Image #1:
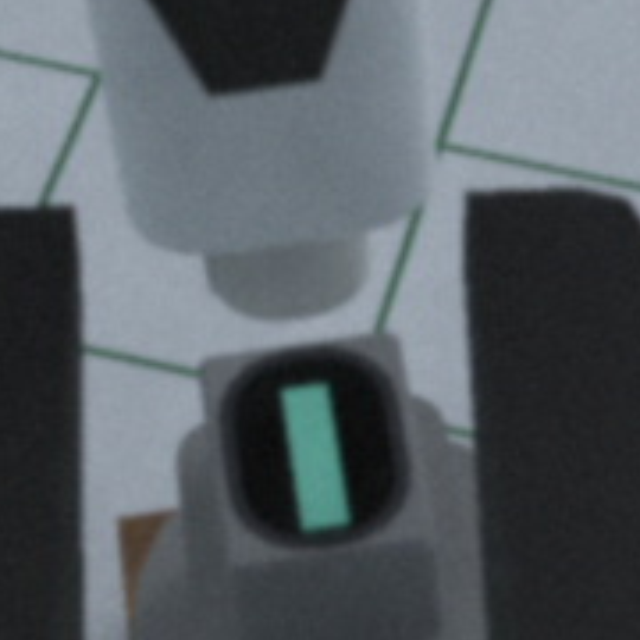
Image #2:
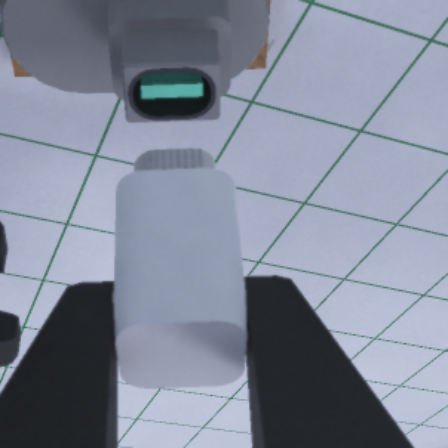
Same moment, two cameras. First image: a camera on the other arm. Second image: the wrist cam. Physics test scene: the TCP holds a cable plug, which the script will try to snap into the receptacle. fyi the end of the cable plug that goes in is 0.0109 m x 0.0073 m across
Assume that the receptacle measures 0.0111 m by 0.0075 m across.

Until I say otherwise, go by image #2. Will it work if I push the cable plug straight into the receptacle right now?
Yes. It's lined up and straight, so push it straight in.
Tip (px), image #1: (284, 232)
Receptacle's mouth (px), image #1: (313, 445)
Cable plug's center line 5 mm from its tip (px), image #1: (274, 154)
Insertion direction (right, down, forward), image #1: [0.08, 0.61, 0.79]
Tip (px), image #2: (174, 168)
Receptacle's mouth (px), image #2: (172, 94)
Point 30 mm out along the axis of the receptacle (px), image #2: (177, 251)
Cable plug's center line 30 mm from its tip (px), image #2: (181, 352)
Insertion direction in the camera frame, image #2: [-0.03, -0.81, 0.58]
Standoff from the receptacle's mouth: 15.4 mm
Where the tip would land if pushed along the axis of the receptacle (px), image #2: (172, 94)
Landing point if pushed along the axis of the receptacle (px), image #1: (312, 444)
